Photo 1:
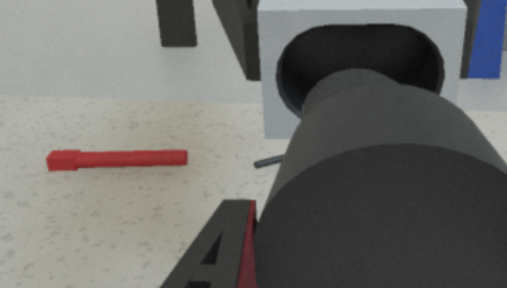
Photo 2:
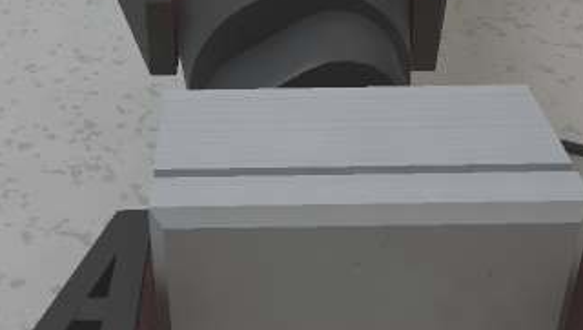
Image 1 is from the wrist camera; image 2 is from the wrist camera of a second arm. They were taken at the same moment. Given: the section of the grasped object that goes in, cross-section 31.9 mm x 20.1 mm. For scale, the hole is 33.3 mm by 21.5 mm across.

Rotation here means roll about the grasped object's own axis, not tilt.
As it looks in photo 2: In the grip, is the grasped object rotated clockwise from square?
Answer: no

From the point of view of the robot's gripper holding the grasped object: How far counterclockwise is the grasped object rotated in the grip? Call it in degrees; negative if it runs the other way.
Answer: -31

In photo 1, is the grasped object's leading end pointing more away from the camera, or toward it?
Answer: away
